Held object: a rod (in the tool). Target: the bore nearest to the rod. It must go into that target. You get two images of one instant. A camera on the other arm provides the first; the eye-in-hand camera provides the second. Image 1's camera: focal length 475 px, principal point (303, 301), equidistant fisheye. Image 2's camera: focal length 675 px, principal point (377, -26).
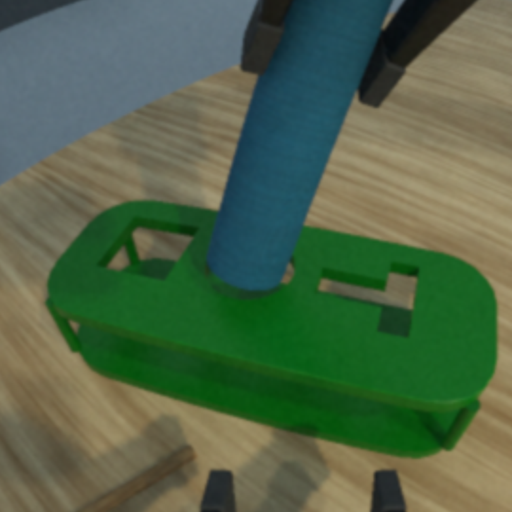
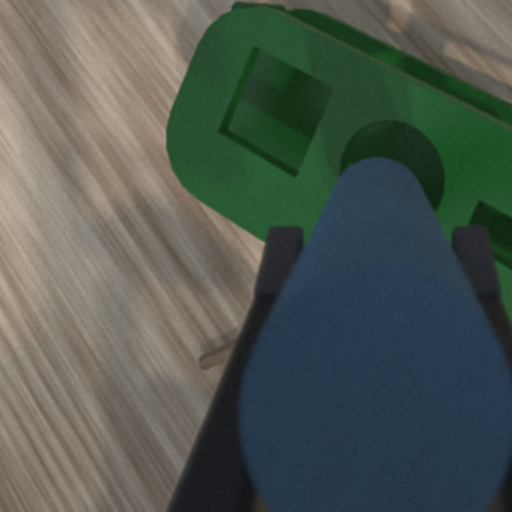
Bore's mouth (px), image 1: (249, 265)
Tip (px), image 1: (245, 264)
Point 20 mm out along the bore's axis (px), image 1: (245, 217)
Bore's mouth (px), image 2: (390, 175)
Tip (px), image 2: (377, 206)
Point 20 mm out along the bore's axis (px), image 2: (364, 193)
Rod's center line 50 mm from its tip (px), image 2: (377, 248)
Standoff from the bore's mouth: 0.69 cm
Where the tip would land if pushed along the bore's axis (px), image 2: (386, 199)
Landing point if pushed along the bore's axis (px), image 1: (247, 280)
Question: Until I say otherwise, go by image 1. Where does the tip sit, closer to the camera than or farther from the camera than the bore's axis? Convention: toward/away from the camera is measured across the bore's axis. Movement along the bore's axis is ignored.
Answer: Closer
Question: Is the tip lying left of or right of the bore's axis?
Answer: Left
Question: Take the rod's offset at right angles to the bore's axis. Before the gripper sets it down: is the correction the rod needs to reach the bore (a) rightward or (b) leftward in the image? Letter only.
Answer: a
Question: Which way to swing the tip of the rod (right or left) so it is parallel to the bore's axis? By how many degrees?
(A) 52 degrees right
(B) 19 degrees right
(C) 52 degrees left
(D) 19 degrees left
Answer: B
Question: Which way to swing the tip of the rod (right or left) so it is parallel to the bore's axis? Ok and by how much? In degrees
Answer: Right, 19 degrees
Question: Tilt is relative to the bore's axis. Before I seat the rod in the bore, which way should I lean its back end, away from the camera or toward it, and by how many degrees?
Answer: Toward the camera, by 7 degrees.
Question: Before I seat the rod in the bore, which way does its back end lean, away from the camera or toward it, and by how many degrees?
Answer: Away from the camera, by 7 degrees.
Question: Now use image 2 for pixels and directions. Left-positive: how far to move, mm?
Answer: -1.3 mm
